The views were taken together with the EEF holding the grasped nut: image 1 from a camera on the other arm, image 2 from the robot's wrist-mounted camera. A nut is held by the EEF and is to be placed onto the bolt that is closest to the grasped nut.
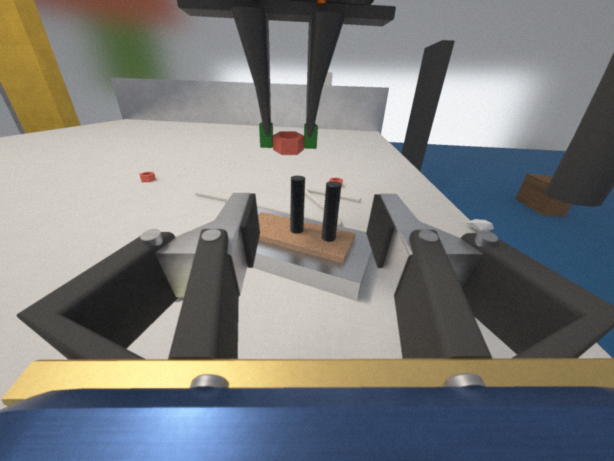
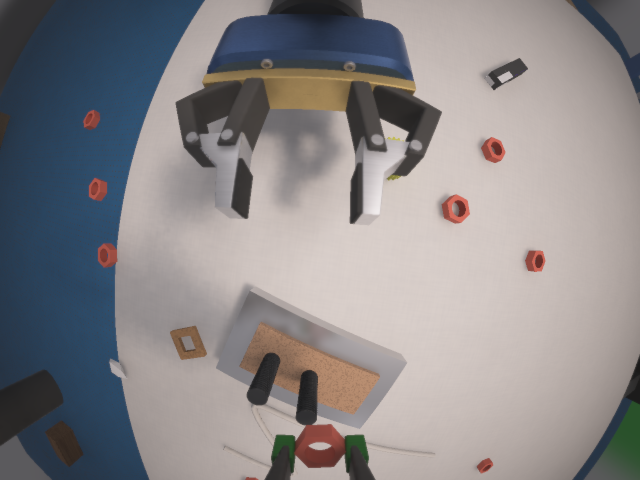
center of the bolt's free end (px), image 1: (298, 177)
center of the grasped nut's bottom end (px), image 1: (288, 150)
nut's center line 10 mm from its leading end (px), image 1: (288, 135)
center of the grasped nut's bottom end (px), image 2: (320, 440)
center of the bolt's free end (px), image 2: (306, 418)
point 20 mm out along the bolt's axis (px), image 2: (304, 443)
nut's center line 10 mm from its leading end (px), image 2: (320, 452)
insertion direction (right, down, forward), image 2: [0.00, 0.00, 1.00]
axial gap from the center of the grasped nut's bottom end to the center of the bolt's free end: 21.4 mm
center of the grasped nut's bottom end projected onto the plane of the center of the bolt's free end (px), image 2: (320, 413)
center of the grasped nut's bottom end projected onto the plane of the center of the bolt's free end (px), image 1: (288, 179)

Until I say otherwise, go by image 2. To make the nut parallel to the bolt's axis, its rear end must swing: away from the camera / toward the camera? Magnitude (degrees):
away, 8°

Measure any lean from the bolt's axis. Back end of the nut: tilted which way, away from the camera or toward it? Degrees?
Toward the camera, 8°

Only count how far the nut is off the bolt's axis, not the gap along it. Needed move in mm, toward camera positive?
-4.4 mm

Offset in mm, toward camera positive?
4.4 mm

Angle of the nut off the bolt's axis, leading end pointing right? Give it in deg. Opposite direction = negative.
0

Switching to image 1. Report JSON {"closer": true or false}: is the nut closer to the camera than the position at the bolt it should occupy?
{"closer": true}

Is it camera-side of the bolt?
Yes.
